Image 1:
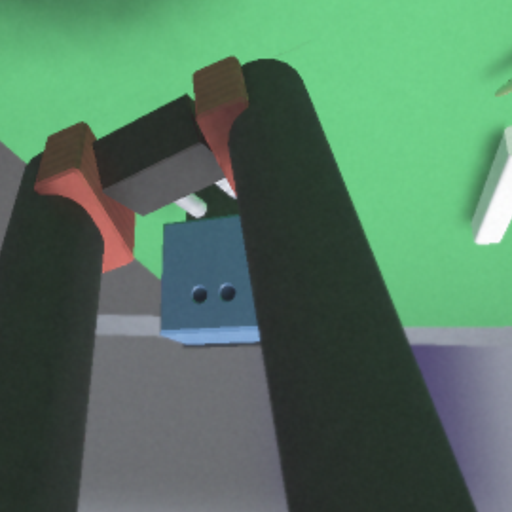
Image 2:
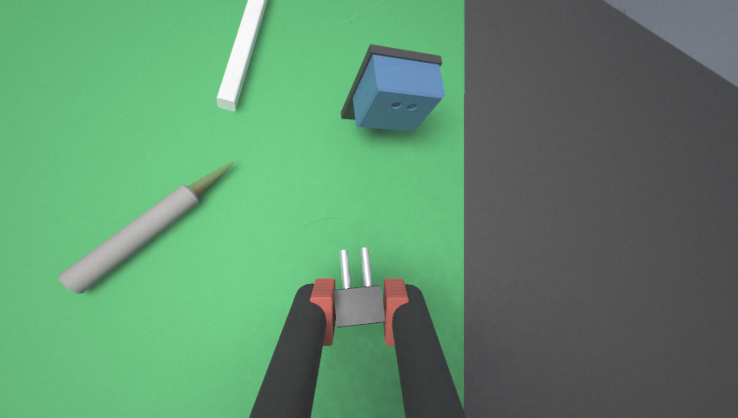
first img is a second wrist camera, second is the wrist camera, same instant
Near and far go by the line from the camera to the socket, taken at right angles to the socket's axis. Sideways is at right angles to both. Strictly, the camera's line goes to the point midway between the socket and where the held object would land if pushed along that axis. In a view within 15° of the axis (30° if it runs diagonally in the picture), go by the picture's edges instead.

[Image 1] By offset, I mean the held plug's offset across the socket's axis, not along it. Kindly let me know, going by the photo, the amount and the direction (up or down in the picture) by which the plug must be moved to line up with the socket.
Down, 17.6 mm
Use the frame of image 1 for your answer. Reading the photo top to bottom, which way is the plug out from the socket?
Toward the top
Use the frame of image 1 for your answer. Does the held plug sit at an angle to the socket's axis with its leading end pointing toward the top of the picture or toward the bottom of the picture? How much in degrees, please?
0.0°
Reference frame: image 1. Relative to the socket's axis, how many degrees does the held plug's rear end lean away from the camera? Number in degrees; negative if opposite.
0.0
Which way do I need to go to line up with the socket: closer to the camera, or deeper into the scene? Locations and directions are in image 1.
Deeper into the scene.
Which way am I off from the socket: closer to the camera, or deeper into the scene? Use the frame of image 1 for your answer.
Closer to the camera.
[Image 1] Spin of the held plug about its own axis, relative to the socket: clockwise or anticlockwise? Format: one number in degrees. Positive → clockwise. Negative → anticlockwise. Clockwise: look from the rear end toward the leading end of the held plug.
-17.5
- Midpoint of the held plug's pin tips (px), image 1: [218, 199]
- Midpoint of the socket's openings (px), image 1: [212, 293]
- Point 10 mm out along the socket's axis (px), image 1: [196, 285]
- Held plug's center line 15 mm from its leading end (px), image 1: [180, 170]
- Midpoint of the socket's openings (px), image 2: [404, 106]
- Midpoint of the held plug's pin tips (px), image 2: [354, 249]
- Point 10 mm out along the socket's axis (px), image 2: [407, 125]
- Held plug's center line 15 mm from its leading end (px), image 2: [357, 289]
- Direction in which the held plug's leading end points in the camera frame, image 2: [-0.11, -0.95, 0.28]
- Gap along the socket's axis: 65.6 mm
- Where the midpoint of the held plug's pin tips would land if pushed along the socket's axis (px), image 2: [339, 101]
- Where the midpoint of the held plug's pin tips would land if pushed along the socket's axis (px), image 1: [326, 281]
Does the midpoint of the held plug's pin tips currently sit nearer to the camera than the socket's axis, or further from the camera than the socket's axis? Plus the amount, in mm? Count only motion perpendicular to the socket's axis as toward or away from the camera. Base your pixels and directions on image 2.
Nearer, 11.1 mm
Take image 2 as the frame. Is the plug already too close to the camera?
Yes
